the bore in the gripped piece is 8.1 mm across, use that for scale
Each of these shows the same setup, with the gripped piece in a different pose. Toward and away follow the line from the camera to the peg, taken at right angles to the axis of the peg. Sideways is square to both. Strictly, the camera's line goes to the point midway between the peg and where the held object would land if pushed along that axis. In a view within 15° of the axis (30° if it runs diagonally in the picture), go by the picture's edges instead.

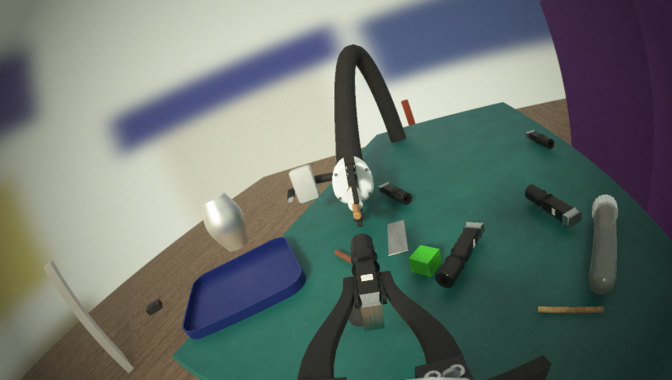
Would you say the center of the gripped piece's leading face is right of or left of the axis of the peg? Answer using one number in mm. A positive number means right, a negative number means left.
0.0

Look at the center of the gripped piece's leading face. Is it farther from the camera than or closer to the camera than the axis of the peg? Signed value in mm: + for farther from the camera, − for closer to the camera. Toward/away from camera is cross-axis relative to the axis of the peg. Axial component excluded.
0.0

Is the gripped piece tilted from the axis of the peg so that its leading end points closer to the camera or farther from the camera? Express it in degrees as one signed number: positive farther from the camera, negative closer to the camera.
0.0

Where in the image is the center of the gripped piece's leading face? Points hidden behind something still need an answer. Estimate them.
(361, 243)

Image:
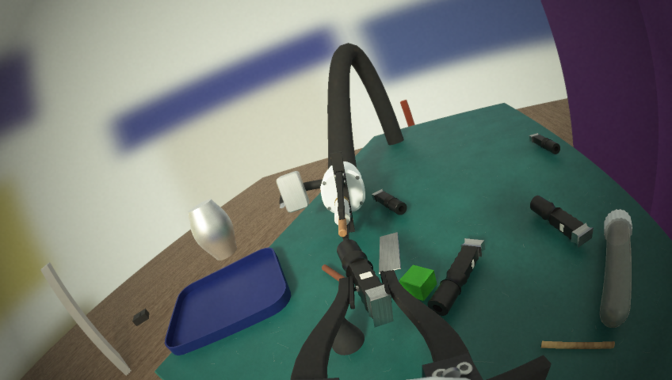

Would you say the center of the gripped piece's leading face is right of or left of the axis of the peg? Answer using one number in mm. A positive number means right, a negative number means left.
+3.4

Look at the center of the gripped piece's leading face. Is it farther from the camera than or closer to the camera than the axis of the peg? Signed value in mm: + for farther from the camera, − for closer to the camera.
+2.8

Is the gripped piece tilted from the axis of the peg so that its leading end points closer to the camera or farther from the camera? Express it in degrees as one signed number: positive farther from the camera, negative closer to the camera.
+6.1

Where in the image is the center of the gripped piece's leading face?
(347, 249)

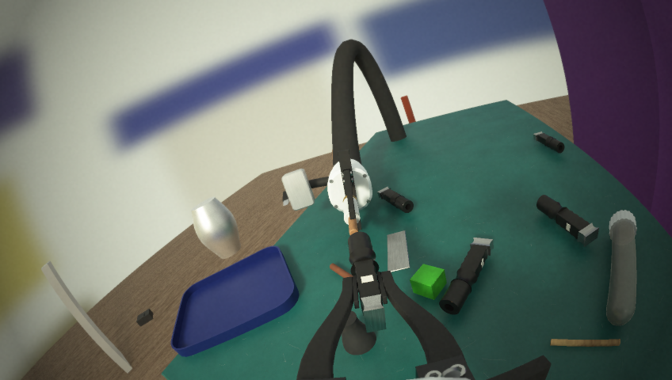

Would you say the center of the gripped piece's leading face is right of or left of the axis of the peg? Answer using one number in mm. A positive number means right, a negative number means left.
+3.4

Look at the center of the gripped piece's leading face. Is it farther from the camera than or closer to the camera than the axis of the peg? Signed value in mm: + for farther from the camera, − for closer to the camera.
-3.5

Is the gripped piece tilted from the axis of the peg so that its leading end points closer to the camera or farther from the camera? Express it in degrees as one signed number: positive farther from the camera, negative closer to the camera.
-2.3

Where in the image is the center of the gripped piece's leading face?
(359, 241)

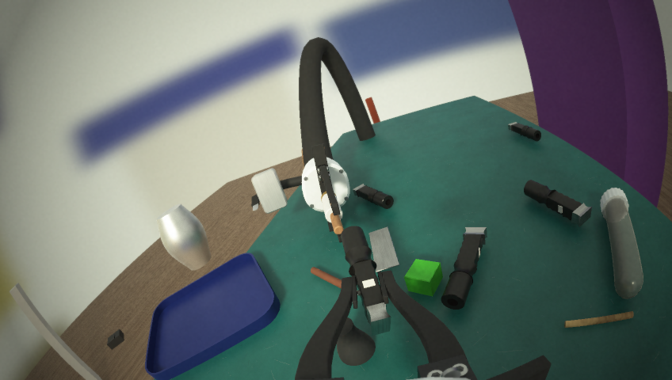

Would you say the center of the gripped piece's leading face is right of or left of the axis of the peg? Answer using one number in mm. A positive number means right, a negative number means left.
+8.4

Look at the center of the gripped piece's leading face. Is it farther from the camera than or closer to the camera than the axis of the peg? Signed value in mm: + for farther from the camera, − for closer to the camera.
+4.8

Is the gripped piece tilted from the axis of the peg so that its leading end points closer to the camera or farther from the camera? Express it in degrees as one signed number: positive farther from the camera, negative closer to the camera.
-13.5

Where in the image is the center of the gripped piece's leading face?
(352, 234)

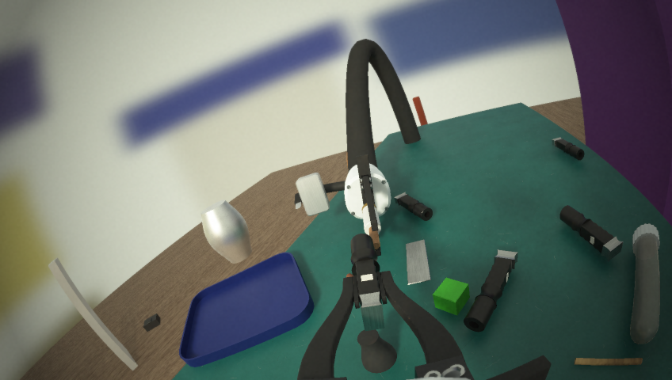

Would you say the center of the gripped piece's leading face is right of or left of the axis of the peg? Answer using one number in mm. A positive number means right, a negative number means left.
-10.6

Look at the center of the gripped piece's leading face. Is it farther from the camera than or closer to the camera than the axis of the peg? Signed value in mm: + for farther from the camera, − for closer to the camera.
-6.0

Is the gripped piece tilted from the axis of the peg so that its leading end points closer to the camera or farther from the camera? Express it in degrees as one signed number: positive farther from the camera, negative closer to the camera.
+0.7

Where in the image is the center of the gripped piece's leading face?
(361, 243)

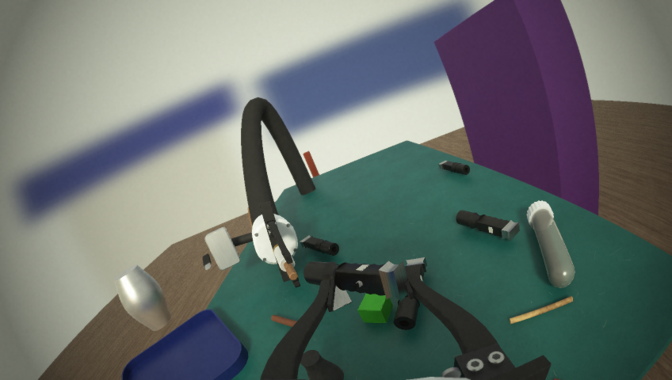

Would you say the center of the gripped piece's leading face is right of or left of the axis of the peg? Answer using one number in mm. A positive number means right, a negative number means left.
+14.7

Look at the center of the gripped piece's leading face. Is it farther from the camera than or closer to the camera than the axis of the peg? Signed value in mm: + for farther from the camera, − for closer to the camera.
-7.7

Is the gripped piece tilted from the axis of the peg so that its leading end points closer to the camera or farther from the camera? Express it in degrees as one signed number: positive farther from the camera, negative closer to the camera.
+2.8

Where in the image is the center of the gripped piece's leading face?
(312, 272)

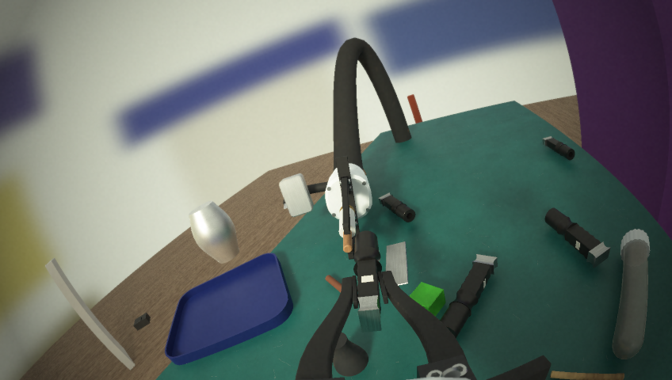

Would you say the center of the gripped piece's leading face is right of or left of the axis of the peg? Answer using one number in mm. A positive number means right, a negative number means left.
+14.9

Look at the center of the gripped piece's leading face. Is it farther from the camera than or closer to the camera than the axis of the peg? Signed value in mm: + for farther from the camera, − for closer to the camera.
-8.1

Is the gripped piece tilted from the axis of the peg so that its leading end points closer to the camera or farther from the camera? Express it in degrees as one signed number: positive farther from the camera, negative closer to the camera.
-2.1

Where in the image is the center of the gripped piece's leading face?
(366, 240)

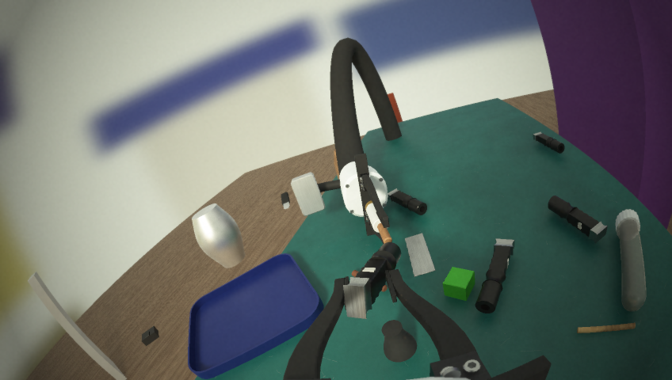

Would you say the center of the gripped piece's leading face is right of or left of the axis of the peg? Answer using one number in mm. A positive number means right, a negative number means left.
-2.0

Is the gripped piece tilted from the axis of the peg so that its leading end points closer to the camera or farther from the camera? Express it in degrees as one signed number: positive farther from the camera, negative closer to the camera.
+25.6

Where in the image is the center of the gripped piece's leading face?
(390, 252)
